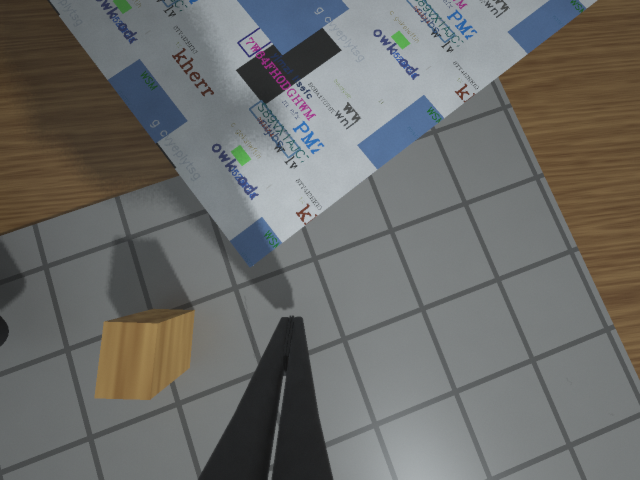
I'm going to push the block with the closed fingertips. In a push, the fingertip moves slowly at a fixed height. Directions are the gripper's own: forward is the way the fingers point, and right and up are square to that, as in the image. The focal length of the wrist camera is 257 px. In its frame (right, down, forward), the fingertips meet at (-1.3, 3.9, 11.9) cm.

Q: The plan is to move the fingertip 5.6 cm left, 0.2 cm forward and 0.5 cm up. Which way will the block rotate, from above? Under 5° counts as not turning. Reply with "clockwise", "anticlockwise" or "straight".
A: anticlockwise
